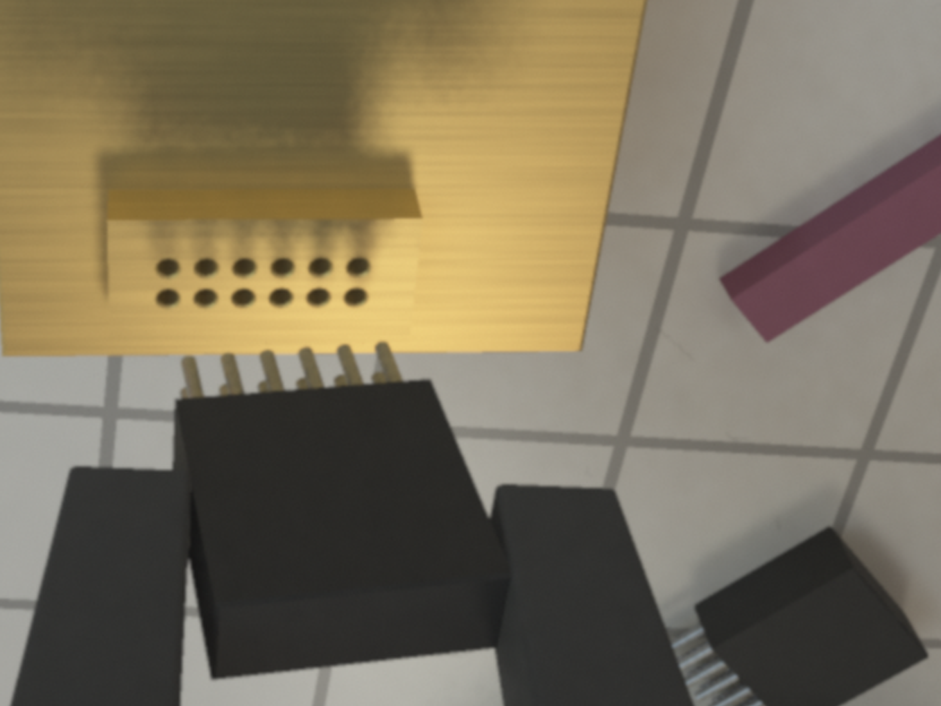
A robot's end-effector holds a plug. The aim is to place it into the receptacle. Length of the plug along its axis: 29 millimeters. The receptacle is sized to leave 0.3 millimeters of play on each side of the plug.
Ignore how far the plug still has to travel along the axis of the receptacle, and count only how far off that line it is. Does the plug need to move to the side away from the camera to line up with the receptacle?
No

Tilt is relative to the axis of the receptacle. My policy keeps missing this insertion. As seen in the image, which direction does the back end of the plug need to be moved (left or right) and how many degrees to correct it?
Left, 7 degrees

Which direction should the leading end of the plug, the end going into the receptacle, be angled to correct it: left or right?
right

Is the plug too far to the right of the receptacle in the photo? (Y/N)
Y

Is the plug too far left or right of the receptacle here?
right
